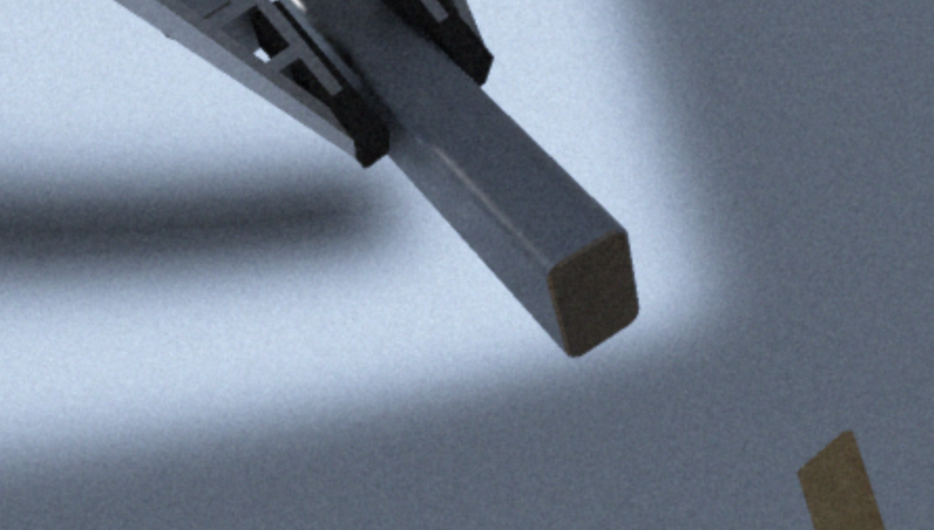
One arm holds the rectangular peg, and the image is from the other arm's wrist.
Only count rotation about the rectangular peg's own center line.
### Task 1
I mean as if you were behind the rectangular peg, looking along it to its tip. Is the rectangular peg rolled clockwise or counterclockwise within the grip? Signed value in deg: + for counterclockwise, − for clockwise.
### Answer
+6.9

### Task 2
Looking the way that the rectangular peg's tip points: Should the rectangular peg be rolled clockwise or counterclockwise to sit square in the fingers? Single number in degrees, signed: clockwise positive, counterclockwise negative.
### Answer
+6.9

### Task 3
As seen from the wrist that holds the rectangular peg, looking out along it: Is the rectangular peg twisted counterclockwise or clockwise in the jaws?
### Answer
Counterclockwise

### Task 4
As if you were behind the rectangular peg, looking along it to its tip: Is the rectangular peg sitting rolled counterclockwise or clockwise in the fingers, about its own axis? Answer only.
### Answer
Counterclockwise
